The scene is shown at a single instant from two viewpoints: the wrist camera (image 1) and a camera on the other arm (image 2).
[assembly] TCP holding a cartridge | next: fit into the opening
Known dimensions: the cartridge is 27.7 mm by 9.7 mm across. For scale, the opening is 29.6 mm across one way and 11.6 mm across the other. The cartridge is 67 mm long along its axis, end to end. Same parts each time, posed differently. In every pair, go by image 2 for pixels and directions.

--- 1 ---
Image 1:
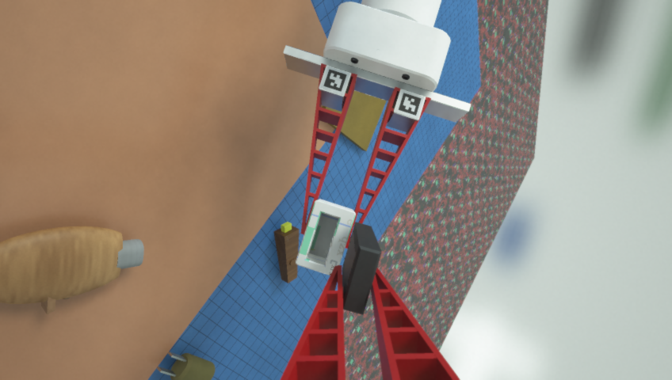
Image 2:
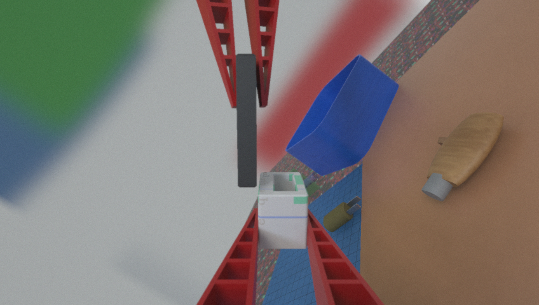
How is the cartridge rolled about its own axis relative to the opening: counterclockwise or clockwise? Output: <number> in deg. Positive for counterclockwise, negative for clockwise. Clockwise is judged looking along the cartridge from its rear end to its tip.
2
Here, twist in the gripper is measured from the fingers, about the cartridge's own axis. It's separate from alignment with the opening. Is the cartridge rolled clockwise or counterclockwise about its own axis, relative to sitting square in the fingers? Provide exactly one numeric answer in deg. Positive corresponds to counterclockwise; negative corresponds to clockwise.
-17
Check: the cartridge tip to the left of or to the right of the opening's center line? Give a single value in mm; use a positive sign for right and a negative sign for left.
-20.6
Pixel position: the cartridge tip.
(248, 181)
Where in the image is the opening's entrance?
(284, 181)
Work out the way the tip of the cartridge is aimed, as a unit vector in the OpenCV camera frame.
[0.00, 0.99, 0.15]
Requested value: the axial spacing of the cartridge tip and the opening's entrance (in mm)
1.1 mm

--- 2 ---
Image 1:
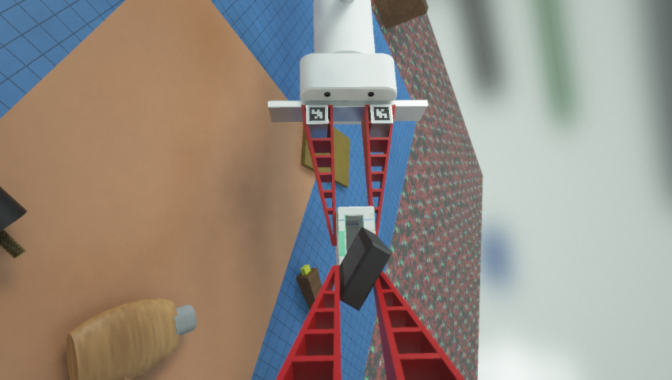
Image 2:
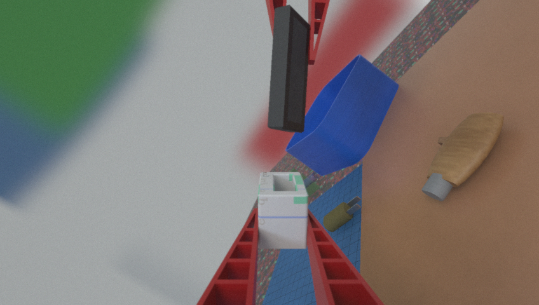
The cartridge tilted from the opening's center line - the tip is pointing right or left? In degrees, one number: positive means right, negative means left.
-3
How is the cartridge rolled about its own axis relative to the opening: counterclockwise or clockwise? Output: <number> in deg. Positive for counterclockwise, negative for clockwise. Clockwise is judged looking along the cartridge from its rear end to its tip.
-31
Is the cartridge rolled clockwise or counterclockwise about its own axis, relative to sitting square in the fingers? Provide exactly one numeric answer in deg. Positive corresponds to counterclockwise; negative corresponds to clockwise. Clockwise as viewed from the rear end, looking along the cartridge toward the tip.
-31
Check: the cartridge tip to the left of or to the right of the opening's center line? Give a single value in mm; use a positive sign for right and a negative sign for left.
1.0
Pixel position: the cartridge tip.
(286, 130)
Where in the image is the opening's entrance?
(284, 181)
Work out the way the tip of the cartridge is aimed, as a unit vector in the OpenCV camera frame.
[-0.06, 1.00, 0.01]
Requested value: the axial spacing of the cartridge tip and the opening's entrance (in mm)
28.0 mm

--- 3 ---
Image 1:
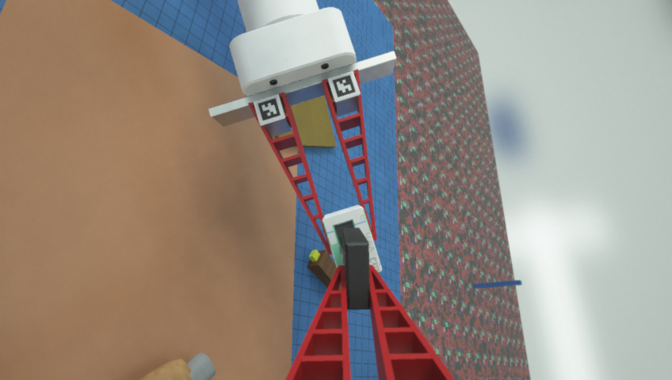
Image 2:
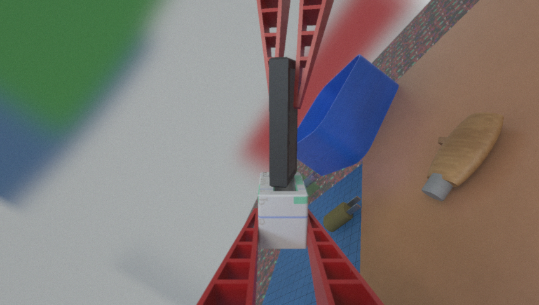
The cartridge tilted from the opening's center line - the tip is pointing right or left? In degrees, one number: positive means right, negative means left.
0
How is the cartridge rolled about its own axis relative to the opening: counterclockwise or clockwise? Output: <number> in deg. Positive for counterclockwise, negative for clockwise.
-16
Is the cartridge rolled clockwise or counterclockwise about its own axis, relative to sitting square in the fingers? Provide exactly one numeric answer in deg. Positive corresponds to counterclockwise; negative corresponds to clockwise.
0
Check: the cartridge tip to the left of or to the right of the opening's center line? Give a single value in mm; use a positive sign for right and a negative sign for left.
-0.3
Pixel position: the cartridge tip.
(283, 180)
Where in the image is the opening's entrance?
(284, 181)
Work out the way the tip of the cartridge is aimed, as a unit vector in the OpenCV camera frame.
[0.00, 0.97, 0.23]
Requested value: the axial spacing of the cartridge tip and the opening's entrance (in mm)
0.2 mm
